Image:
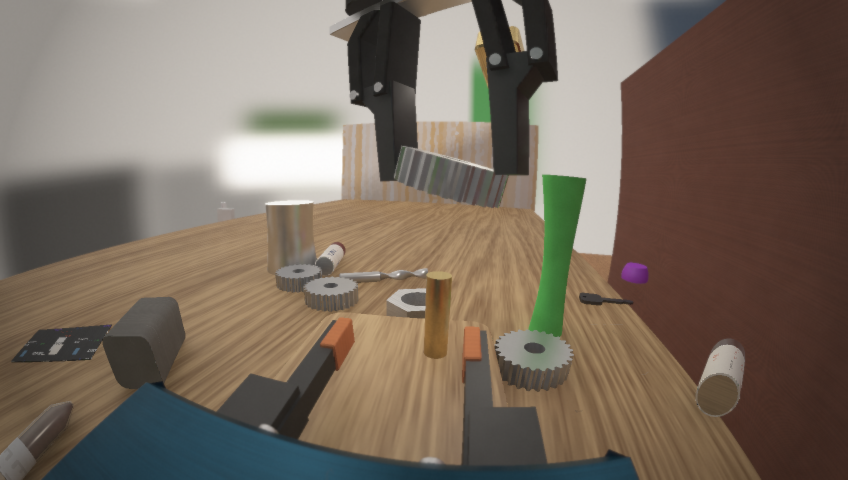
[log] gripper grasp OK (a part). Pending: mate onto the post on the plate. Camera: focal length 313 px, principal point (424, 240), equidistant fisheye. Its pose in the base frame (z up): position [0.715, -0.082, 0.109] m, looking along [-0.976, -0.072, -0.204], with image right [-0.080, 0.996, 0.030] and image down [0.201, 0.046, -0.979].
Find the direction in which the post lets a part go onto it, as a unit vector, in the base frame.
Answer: [0.00, 0.00, -1.00]
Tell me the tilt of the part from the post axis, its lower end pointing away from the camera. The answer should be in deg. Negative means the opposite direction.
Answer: 5
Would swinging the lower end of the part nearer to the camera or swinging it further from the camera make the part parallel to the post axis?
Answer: Nearer
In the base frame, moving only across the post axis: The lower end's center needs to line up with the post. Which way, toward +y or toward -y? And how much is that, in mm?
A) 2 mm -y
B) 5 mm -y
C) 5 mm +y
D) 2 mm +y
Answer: A
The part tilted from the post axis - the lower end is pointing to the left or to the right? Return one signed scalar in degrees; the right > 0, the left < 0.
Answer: -13
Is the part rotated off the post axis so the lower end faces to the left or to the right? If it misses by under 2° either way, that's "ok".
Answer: Left
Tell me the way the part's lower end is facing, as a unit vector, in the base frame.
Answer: [-0.08, -0.23, -0.97]
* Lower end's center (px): (447, 190)
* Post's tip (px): (439, 275)
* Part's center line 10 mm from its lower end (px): (453, 167)
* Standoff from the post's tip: 37 mm
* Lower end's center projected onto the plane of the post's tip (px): (443, 276)
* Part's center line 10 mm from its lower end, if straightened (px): (447, 166)
